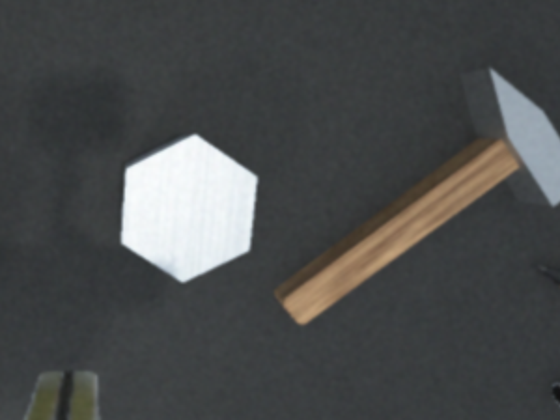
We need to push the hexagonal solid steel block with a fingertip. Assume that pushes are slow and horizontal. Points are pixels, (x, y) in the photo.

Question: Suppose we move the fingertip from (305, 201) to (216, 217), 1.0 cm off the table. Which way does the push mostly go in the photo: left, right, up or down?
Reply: left

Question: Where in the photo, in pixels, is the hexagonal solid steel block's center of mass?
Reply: (183, 204)

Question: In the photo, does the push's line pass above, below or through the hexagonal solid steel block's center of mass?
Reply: Below it

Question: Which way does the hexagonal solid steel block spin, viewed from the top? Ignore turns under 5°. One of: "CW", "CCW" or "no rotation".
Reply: CW
